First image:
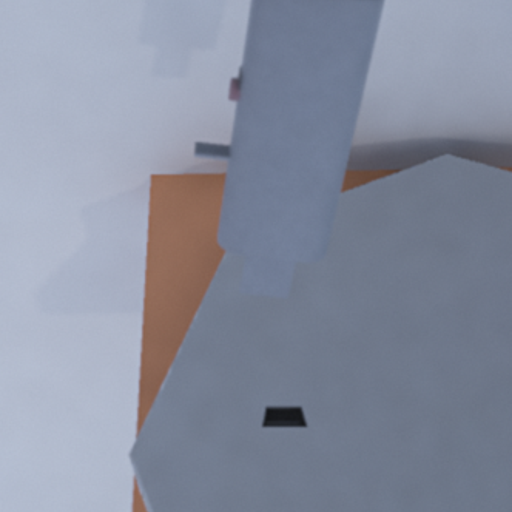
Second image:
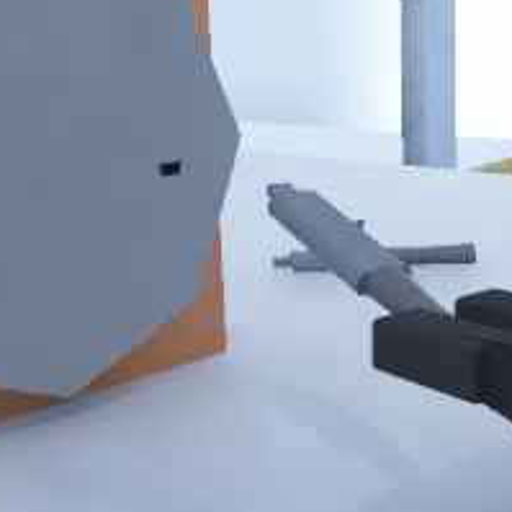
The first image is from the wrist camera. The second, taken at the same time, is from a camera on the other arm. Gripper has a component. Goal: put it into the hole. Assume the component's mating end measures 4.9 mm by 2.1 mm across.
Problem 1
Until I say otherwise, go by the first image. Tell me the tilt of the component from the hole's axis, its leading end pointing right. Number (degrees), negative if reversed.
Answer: -7
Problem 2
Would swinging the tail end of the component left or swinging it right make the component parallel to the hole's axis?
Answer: Left
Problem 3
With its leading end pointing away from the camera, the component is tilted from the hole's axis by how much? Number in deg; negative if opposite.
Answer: -20
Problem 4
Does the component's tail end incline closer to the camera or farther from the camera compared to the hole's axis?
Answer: Farther
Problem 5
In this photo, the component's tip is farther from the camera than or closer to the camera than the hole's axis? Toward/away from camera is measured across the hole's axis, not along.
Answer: Farther
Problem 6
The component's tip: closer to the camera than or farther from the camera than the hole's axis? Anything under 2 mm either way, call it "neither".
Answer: neither
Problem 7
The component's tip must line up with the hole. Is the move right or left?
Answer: Right
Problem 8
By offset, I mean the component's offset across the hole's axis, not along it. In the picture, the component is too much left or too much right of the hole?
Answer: Too much left
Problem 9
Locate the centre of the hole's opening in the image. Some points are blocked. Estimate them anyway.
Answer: (284, 416)
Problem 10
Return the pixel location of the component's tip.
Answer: (263, 289)
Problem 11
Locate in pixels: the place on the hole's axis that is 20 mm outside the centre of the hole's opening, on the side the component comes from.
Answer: (289, 343)
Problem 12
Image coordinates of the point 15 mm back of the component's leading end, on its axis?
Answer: (286, 164)
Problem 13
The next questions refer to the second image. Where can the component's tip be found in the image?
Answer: (275, 188)
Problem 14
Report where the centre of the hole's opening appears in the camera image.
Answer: (170, 168)
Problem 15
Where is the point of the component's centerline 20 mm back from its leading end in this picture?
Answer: (338, 241)
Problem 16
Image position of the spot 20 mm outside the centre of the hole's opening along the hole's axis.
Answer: (230, 179)
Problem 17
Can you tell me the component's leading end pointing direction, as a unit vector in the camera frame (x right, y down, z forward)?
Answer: [-0.43, -0.44, 0.79]
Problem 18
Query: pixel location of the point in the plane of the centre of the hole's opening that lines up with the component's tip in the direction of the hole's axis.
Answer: (182, 172)
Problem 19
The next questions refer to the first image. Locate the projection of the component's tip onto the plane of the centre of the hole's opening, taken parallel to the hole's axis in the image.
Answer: (260, 408)
